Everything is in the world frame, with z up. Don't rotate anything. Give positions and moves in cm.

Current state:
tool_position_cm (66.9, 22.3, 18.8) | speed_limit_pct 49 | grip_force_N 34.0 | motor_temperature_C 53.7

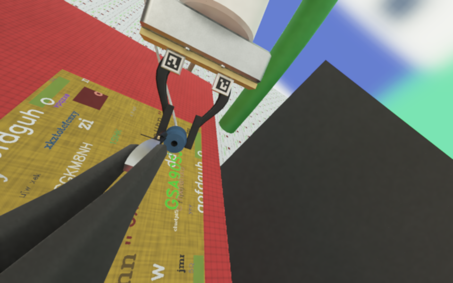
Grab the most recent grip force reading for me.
34.0 N
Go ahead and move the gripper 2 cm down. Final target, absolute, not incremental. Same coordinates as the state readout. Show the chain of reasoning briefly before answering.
Now at (66.9, 22.3, 18.8)
Move by (0.0, 0.0, -2.0)
x: 66.9 + 0.0 = 66.9
y: 22.3 + 0.0 = 22.3
z: 18.8 - 2.0 = 16.8
Final answer: (66.9, 22.3, 16.8)
